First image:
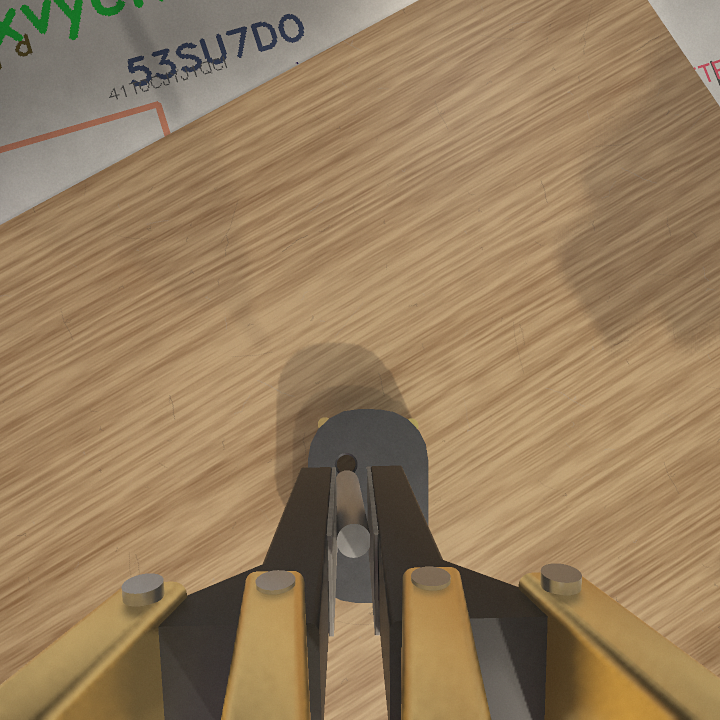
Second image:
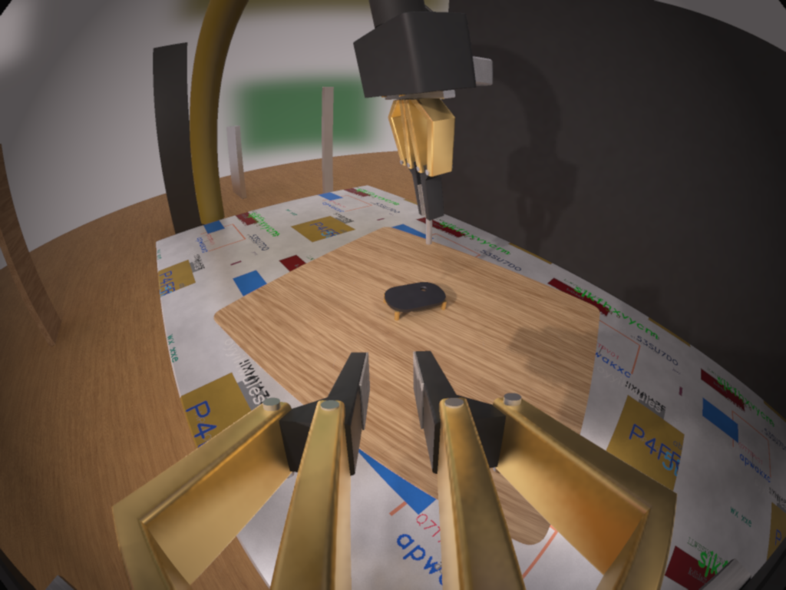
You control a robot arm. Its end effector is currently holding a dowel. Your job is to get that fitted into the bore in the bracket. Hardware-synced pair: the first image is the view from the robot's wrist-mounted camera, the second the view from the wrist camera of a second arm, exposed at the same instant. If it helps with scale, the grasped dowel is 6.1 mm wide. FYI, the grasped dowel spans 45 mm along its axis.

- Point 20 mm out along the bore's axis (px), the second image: (425, 272)
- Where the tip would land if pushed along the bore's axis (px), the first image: (345, 466)
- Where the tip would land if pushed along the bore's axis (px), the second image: (423, 288)

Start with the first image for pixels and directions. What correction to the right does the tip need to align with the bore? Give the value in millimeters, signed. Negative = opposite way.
0.3
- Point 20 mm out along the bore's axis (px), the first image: (346, 469)
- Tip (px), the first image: (346, 482)

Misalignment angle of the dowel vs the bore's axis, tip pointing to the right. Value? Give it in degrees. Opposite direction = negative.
-1

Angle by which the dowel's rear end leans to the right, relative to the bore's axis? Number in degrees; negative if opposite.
1
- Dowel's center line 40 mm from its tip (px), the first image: (352, 531)
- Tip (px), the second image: (428, 243)

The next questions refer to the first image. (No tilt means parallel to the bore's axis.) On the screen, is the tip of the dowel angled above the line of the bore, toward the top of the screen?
Yes

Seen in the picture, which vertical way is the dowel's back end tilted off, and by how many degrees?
Down, 7°
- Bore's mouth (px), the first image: (346, 464)
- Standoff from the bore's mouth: 54.8 mm
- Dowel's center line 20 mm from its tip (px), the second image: (429, 225)
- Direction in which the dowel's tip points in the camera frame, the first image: [-0.05, -0.02, 1.00]
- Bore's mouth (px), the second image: (423, 288)
